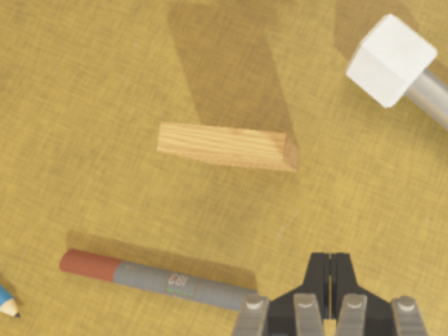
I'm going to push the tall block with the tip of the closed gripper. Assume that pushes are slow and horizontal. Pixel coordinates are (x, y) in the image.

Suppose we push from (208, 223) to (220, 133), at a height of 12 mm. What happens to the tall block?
It slides, and turns clockwise by about 30° (seen from above).
